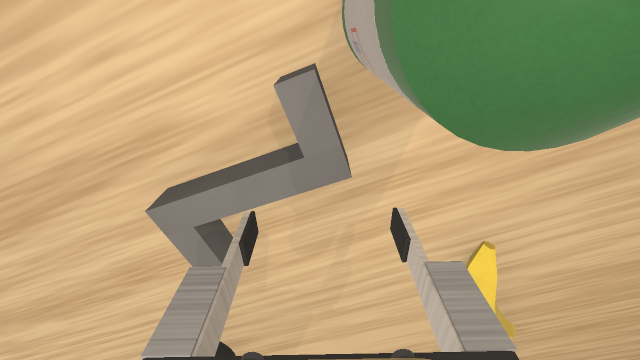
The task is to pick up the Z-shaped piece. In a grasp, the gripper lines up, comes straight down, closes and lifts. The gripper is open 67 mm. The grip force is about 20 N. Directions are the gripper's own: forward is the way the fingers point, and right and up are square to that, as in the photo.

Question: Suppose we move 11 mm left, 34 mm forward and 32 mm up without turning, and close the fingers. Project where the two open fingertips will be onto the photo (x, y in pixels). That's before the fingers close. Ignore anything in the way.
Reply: (240, 136) and (361, 133)

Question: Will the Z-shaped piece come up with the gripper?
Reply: Yes.

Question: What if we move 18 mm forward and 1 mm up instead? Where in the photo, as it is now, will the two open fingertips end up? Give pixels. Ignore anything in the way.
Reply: (263, 199) and (383, 196)
